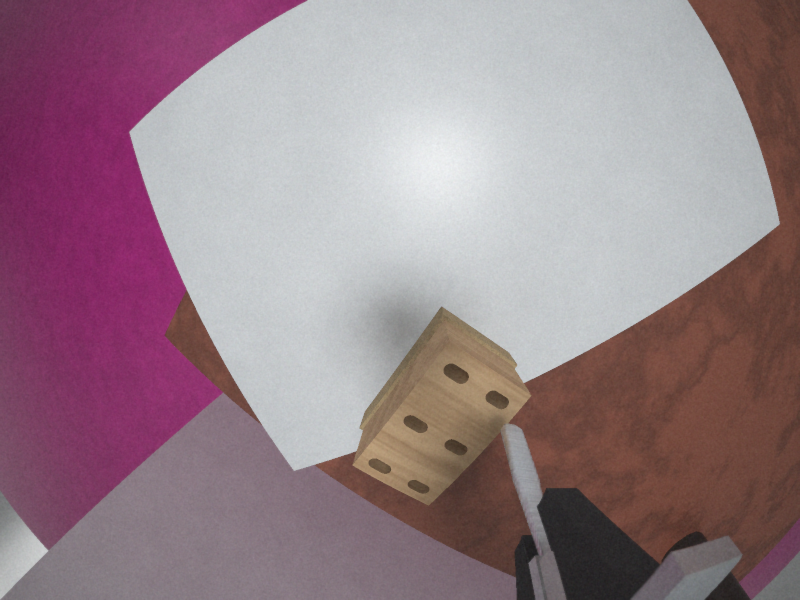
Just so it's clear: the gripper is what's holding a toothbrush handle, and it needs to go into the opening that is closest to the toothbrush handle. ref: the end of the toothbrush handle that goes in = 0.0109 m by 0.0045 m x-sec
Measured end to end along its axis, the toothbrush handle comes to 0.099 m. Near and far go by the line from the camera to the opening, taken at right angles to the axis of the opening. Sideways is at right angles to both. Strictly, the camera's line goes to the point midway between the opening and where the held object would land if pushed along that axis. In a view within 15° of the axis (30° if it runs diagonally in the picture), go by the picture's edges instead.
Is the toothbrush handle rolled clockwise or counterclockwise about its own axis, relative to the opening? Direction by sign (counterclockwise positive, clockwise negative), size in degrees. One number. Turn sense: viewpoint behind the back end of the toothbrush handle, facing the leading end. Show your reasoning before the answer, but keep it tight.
Across its leading end, its midline runs from (503, 425) to (516, 427)
Matched to the opening, that would run from (505, 423) to (515, 429)
So it's rolled about 19° counterclockwise
Final answer: 19

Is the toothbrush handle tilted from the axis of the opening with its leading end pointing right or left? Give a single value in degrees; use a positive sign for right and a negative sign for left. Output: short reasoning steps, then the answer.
Leading end at (510, 426)
50 mm back along its center line: (533, 505)
If it were straight, that would be at (539, 499)
The difference has a component of 8.0 px left
At about 2.96 px/mm, that's 8.0 / 2.96 = 2.7 mm
Its back end leans asin(2.7 / 50) = 3° that way, so its leading end points right
Final answer: 3

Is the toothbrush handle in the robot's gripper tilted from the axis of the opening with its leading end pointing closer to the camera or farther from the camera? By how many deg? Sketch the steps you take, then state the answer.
If it were straight, the toothbrush handle would be seen about 34° from end-on
It's seen about 36° from end-on
Its back end leans 36 - 34 = 2° farther from the camera, so its leading end points closer to the camera
Final answer: 2° closer

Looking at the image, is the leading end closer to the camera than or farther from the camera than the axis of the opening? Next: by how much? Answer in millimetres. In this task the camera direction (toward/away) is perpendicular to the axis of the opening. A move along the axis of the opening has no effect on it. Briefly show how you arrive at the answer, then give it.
Leading end at (510, 426), opening at (497, 400)
Gap along the axis ≈ 20.0 mm
Pushed straight in, it lands at (501, 406)
Its miss has a component of 7.6 px farther from the camera
Scale that way ≈ 1.68 px/mm
Offset = 7.6 / 1.68 = 4.5 mm
Final answer: 4.5 mm farther

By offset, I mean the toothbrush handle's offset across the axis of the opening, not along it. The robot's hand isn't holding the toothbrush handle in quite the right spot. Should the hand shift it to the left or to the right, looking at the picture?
It should shift it to the left.

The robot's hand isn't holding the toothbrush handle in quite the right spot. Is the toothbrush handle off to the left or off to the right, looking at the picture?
It's off to the right.

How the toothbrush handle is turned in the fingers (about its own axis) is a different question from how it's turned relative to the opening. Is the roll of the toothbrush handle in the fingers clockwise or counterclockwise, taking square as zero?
Clockwise

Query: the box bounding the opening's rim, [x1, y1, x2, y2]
[485, 390, 509, 409]

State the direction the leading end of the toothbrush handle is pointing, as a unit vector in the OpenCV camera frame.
[0.10, -0.25, 0.96]

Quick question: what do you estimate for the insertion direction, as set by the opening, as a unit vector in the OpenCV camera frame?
[0.06, -0.20, 0.98]
